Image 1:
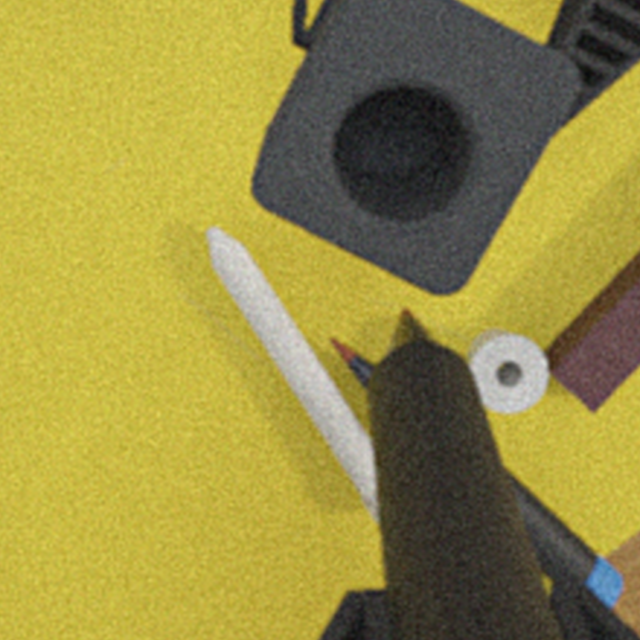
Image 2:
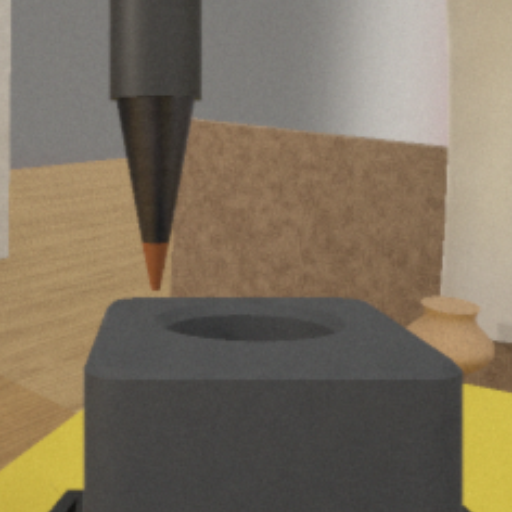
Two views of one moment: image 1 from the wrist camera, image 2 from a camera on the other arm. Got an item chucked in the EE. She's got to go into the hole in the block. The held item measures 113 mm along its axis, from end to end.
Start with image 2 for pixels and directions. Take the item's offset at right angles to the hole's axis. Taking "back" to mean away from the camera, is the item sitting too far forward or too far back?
too far back
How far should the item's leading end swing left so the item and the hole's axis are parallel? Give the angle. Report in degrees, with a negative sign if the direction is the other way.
0.0
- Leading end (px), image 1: (405, 311)
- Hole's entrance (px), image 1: (402, 156)
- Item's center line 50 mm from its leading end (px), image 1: (434, 453)
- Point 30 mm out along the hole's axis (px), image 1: (417, 202)
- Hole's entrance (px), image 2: (249, 319)
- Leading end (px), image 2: (155, 289)
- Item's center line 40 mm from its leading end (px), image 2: (155, 55)
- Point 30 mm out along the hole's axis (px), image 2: (249, 106)
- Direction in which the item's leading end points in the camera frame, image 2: [0.00, 1.00, 0.00]
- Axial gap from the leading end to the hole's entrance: 0.5 mm
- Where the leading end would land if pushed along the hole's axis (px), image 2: (155, 292)
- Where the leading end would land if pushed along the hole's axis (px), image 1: (405, 310)
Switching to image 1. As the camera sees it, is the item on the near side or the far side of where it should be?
the far side
